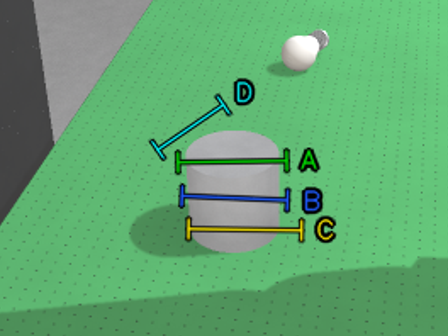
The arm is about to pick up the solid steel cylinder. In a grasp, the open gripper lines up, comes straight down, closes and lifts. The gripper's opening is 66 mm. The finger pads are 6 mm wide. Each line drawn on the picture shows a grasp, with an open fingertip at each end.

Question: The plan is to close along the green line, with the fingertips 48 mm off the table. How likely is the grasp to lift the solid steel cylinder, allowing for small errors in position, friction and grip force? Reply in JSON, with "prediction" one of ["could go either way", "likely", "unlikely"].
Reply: {"prediction": "likely"}
